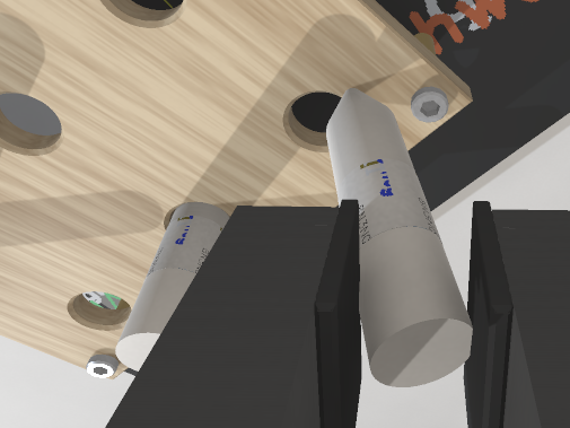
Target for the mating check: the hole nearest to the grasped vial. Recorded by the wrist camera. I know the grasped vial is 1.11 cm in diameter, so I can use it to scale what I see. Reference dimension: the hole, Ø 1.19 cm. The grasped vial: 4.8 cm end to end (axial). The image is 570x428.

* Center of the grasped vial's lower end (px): [352, 94]
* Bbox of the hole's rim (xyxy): [287, 94, 355, 148]
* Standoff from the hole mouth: 0.4 mm
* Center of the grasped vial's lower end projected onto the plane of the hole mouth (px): [352, 93]
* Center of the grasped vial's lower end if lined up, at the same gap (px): [321, 124]

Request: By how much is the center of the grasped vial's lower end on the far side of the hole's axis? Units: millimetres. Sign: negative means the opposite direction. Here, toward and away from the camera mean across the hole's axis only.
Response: -6.9

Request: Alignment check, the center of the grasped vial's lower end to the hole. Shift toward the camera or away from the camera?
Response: Away

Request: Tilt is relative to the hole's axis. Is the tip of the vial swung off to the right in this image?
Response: No.

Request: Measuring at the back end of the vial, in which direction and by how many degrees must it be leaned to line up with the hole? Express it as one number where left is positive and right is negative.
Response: +11°

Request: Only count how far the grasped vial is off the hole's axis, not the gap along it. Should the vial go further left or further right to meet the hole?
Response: left

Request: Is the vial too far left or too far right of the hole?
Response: right
